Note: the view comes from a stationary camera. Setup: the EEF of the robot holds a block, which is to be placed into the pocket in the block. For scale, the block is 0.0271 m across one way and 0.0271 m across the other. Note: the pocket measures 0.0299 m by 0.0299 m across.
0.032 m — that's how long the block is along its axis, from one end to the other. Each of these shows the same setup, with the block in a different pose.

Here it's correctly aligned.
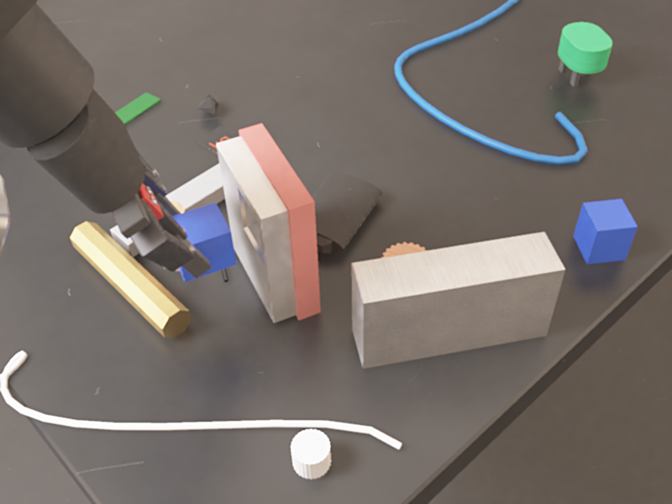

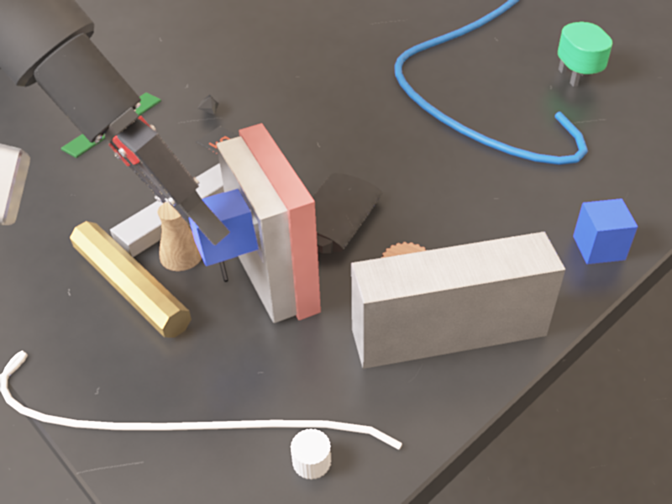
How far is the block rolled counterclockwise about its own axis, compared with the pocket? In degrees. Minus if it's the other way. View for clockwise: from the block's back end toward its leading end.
9.2

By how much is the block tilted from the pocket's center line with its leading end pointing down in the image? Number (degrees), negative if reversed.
1.1

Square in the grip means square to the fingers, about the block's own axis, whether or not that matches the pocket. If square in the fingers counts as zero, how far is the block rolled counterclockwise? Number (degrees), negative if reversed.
-28.9

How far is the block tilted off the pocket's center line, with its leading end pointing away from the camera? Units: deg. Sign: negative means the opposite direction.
-2.7

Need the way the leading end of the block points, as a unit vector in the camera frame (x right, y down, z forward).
[0.92, -0.30, 0.24]

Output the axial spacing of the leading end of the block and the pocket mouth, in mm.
1.0

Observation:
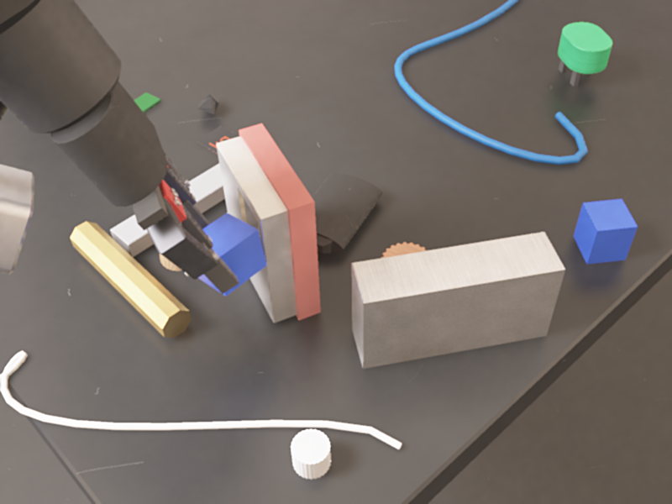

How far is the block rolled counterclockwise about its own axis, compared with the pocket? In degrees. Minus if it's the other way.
8.1

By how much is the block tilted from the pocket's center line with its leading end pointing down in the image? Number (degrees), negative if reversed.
-15.3

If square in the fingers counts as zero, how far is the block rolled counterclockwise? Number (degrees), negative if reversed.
-1.1

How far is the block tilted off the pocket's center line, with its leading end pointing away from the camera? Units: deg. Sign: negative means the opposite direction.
15.2

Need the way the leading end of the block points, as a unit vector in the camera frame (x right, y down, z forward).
[0.69, -0.54, 0.49]

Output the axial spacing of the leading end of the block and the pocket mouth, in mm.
5.8

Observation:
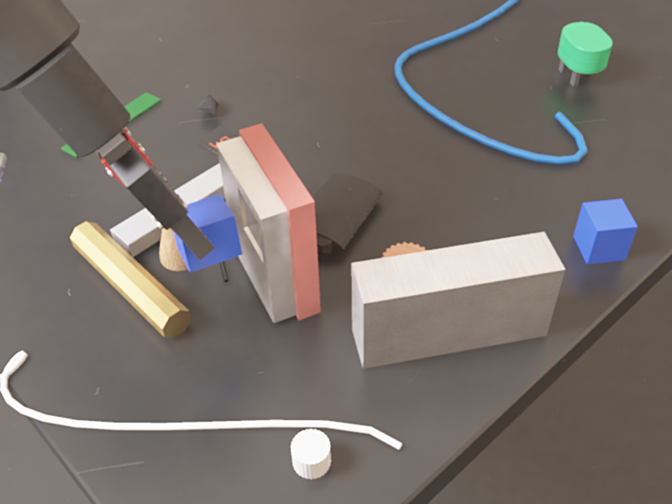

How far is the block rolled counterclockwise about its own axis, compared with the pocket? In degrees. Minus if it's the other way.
10.3

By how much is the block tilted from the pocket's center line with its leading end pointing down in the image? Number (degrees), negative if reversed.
-0.1

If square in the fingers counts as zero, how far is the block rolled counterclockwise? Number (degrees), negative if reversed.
-13.4

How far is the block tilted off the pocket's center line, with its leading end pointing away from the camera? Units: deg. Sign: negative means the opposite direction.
0.1

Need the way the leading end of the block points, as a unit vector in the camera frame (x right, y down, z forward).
[0.90, -0.32, 0.28]

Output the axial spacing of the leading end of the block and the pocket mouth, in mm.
11.6

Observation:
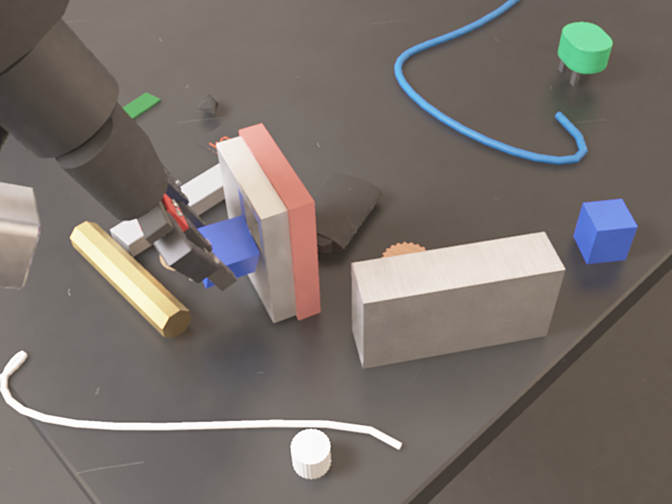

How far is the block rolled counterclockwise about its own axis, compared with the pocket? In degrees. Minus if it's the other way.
-22.6

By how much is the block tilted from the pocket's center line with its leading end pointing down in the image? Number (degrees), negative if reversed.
0.7

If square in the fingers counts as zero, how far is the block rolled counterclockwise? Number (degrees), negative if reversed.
-26.0

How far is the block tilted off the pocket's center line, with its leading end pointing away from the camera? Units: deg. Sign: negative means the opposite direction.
3.2

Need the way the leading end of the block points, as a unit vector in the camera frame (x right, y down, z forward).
[0.89, -0.31, 0.33]

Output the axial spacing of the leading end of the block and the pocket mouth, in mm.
2.7

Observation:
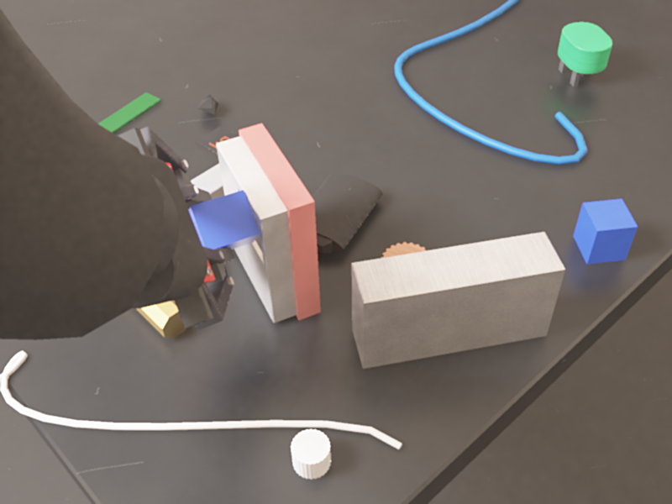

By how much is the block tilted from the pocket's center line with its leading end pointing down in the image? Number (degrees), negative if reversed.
0.0

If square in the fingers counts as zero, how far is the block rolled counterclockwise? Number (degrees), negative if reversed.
2.3

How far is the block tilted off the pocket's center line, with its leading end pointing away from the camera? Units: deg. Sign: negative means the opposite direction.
0.0

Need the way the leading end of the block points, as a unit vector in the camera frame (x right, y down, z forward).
[0.90, -0.32, 0.28]

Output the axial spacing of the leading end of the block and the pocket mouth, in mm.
0.3

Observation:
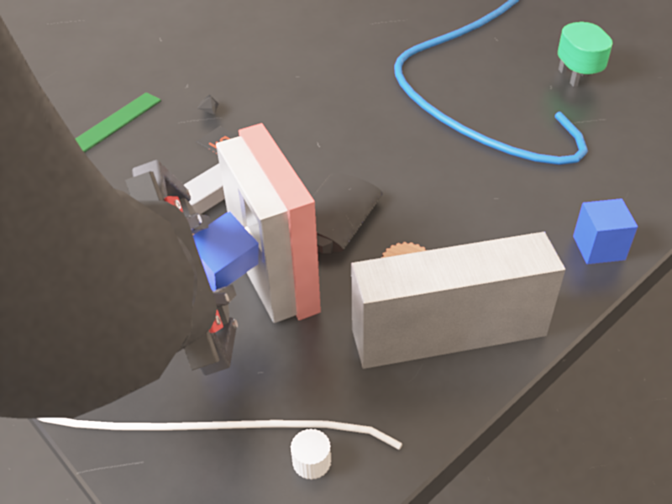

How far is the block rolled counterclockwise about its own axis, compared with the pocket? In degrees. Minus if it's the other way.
-17.0

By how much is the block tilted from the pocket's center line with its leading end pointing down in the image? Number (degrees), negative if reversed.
-14.8

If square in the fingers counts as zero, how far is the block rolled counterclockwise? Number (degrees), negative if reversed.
27.1

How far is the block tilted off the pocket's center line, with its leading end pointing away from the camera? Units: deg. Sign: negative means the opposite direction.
7.7

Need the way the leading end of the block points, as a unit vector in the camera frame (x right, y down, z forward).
[0.75, -0.54, 0.38]

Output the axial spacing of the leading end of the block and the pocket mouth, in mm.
5.0

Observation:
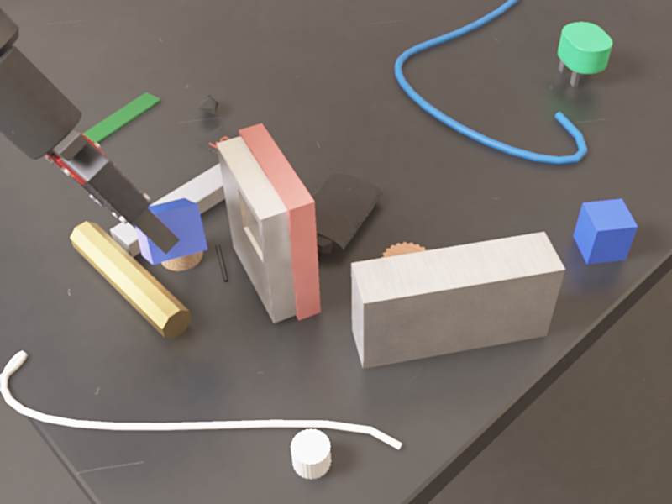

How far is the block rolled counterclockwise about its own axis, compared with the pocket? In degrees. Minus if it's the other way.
29.9

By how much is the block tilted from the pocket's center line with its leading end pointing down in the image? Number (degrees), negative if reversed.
3.0

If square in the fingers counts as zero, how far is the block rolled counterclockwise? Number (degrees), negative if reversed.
3.2

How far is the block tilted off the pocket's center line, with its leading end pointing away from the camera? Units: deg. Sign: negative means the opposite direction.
6.3

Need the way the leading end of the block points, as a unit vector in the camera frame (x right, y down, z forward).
[0.88, -0.27, 0.39]

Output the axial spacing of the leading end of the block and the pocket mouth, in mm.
30.3
